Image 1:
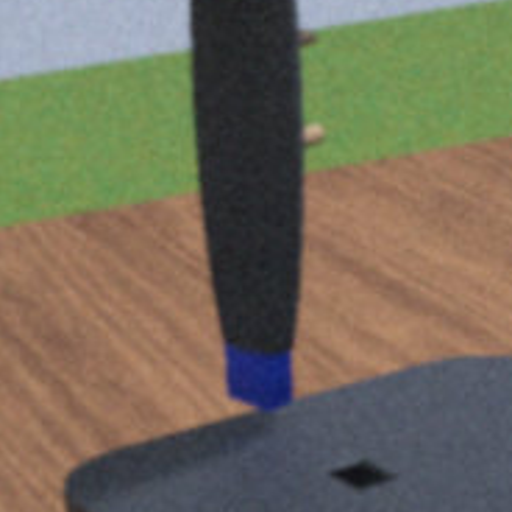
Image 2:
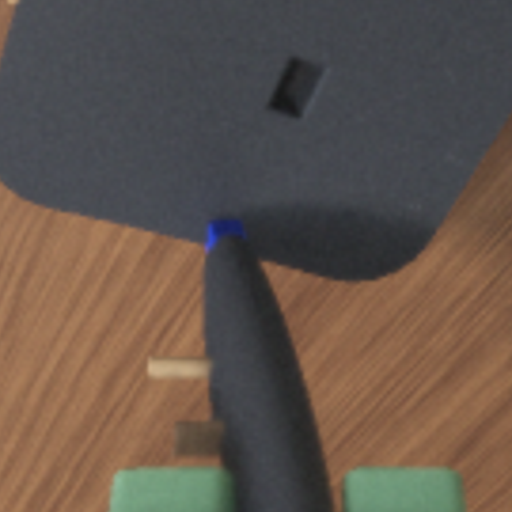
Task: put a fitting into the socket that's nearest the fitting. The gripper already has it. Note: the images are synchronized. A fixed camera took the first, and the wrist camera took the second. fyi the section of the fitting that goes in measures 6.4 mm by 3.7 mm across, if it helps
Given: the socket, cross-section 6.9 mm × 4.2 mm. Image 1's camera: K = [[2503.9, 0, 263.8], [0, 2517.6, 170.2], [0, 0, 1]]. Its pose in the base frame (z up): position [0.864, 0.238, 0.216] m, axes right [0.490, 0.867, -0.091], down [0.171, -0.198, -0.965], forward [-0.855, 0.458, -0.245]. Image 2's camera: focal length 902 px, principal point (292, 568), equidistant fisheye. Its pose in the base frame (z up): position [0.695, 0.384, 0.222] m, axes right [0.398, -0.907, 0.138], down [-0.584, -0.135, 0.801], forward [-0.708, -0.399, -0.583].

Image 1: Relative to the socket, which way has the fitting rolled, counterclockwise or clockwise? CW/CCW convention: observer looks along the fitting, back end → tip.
Counterclockwise
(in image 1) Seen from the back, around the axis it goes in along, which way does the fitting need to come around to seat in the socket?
Clockwise
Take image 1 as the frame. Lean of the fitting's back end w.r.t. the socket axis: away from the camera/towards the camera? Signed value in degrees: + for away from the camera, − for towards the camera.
-4.2
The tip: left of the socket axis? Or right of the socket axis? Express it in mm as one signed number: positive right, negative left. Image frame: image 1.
-9.4
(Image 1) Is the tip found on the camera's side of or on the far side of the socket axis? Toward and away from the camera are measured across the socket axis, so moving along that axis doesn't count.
Far side
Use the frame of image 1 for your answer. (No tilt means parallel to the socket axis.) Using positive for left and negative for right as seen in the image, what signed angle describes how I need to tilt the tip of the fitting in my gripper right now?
-2.9°
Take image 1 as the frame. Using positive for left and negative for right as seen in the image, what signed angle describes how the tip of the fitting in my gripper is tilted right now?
2.9°
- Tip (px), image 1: (260, 399)
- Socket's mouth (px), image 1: (359, 473)
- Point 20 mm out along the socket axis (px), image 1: (342, 279)
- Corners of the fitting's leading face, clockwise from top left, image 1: (226, 397), (251, 386), (293, 402), (268, 413)
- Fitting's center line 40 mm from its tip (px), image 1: (244, 33)
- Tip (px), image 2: (222, 241)
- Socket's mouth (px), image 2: (297, 89)
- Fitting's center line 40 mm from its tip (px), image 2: (270, 453)
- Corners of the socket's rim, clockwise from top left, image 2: (292, 58), (326, 70), (301, 120), (268, 109)
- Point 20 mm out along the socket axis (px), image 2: (327, 170)
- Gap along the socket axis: 1.8 mm
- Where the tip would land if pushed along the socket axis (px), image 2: (221, 234)
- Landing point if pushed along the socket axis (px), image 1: (261, 415)
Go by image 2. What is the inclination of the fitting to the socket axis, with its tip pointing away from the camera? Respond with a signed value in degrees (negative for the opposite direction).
4.5
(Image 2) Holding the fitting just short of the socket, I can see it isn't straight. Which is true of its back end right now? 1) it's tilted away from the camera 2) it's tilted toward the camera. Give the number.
2
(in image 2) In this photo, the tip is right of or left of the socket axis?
Left
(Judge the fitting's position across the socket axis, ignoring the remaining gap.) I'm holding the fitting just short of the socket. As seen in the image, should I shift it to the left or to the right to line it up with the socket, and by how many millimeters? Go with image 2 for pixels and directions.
To the right, 12.7 mm
